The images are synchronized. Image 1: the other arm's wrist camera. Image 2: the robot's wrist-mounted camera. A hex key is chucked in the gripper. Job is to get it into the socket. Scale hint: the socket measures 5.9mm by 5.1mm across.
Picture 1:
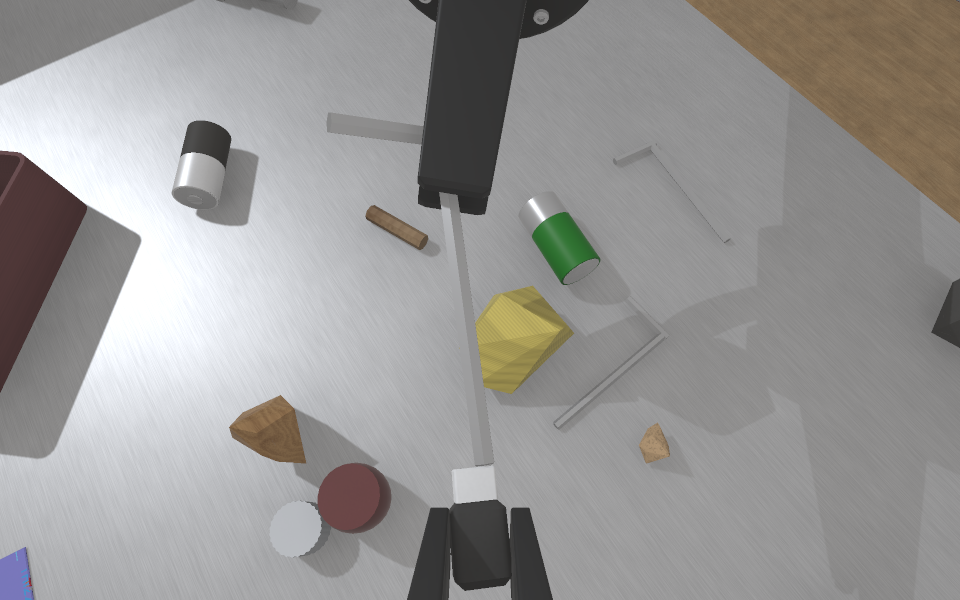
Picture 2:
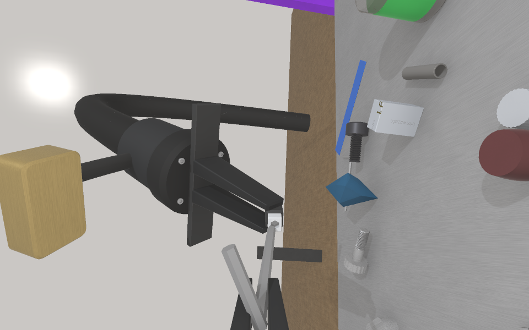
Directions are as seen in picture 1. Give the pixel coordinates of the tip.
[484, 464]
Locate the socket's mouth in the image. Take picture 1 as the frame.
[472, 467]
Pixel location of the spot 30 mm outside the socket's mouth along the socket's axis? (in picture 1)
[461, 339]
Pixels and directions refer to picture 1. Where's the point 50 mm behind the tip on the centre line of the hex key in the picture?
[456, 252]
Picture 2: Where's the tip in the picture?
[271, 229]
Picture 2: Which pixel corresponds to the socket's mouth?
[274, 224]
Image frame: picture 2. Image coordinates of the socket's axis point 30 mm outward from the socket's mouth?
[277, 249]
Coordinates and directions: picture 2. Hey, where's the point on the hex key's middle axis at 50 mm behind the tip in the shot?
[265, 272]
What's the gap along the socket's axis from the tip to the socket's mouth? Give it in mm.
0.4 mm
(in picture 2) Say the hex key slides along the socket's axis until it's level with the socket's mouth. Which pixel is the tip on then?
[271, 228]
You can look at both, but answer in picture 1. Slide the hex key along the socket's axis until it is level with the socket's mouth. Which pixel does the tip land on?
[485, 466]
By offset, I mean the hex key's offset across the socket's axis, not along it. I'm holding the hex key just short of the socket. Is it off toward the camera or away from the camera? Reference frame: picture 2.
It's off away from the camera.
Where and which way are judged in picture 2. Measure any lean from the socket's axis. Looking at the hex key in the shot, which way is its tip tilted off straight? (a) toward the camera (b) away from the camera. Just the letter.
b
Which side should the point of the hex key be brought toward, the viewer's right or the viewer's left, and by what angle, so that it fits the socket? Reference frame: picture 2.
The viewer's left, 4.6°
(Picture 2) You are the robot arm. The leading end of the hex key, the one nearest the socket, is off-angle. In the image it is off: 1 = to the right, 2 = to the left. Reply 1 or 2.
1
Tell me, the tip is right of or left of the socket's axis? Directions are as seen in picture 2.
left
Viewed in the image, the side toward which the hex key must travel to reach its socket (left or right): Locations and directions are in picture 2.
Right
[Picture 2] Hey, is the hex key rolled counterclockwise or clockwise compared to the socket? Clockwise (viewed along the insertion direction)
counterclockwise
